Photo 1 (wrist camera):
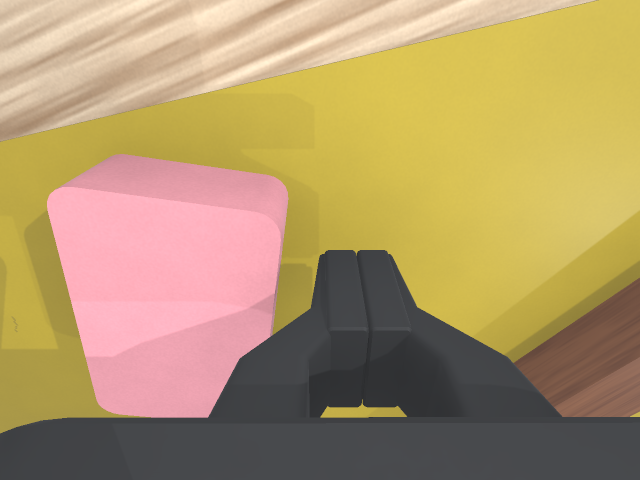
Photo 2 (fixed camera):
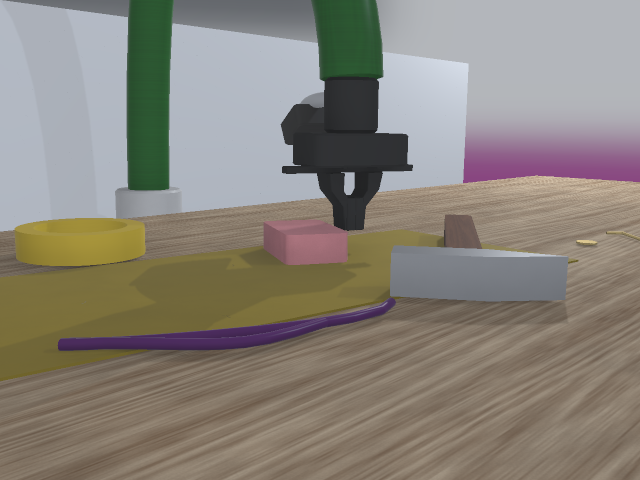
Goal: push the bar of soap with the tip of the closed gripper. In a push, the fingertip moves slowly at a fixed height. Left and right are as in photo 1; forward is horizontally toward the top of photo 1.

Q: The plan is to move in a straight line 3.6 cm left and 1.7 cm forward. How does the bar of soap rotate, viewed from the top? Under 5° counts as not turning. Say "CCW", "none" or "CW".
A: CCW
